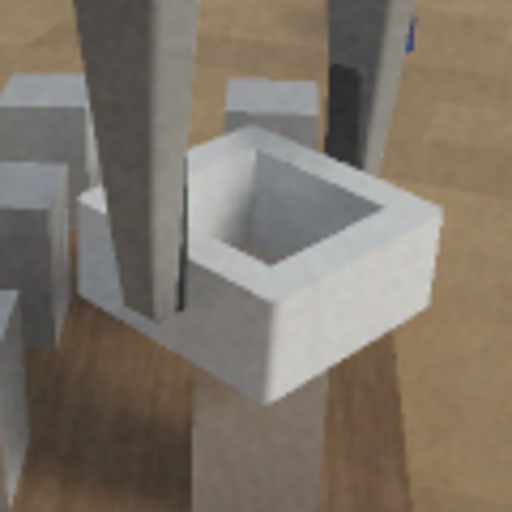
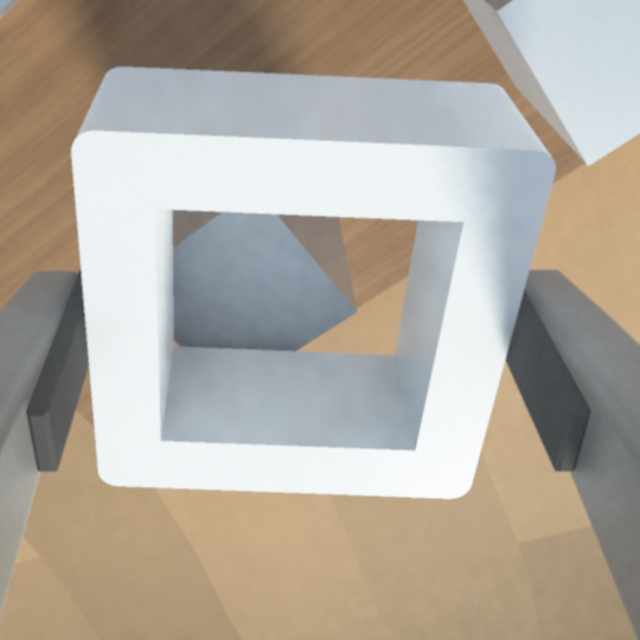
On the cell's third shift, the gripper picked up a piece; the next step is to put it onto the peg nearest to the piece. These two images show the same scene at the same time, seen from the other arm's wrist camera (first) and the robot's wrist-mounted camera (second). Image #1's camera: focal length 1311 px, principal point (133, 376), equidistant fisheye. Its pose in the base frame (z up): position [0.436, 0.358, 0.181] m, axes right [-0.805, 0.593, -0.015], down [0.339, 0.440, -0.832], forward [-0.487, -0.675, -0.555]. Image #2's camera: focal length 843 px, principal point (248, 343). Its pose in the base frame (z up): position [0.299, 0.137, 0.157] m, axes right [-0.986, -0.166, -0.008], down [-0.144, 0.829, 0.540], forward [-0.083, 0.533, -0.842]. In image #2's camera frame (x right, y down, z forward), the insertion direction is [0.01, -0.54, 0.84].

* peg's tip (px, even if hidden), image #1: (263, 333)
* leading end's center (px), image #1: (255, 298)
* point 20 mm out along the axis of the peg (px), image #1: (266, 241)
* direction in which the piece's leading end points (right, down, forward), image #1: [-0.02, 0.81, 0.58]
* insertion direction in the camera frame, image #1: [0.01, 0.83, 0.55]
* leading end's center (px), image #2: (292, 254)
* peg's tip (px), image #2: (240, 299)
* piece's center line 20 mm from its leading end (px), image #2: (297, 334)
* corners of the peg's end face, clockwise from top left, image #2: (120, 286), (255, 188), (357, 312), (227, 394)
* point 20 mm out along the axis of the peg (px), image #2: (237, 376)
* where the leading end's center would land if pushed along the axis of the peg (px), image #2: (292, 249)
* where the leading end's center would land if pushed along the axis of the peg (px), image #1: (255, 304)
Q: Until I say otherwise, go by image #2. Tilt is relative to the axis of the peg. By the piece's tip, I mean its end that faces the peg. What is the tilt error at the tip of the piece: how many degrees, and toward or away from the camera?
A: 3° toward the camera
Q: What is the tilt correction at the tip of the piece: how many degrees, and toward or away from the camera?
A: 3° away from the camera
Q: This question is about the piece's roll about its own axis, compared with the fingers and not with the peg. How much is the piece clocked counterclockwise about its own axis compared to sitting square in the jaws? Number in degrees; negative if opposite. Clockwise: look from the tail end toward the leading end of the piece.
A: -3
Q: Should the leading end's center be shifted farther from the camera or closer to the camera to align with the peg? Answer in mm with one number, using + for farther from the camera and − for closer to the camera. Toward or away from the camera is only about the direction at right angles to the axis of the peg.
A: +8.0
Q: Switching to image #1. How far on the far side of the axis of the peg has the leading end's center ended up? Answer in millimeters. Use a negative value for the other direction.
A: +10.9
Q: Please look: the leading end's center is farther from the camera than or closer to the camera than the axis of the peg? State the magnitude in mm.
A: farther, 10.9 mm
